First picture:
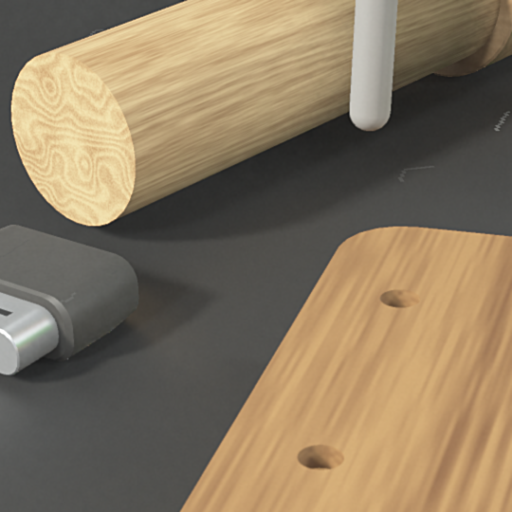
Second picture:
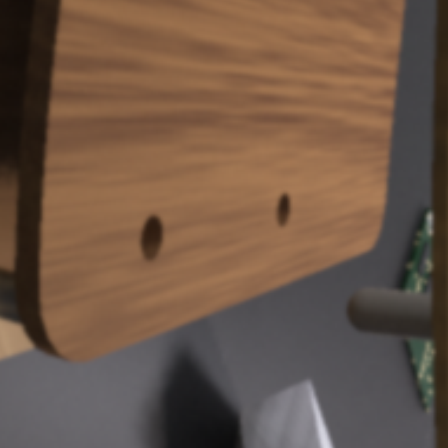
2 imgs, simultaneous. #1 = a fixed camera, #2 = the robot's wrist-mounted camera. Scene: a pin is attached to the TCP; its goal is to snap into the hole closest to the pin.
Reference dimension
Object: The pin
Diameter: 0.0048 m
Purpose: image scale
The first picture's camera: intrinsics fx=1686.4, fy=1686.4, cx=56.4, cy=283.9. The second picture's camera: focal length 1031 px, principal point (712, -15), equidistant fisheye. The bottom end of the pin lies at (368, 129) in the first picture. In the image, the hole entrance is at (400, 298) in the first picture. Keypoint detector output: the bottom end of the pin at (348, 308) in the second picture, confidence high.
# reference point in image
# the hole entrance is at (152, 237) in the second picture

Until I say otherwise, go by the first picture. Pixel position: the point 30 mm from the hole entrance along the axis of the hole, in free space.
(404, 72)

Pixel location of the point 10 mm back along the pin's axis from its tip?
(373, 49)

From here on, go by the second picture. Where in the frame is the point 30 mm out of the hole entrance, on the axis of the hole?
(414, 282)

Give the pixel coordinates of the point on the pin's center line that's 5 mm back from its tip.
(394, 313)

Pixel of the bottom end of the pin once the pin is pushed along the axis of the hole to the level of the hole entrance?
(154, 272)

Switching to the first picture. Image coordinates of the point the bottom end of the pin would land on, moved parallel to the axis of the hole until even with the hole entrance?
(367, 298)

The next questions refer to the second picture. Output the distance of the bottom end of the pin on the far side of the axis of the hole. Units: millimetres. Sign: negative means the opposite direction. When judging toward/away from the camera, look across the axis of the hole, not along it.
1.7

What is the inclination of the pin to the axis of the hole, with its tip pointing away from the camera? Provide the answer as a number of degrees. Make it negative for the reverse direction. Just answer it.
1

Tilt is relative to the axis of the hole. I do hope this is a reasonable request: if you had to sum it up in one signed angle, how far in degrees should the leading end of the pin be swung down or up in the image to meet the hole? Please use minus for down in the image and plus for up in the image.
+2°

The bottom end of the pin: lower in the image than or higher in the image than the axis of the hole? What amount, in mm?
3.7 mm lower

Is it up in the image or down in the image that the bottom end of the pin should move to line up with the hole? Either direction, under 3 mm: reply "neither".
Up
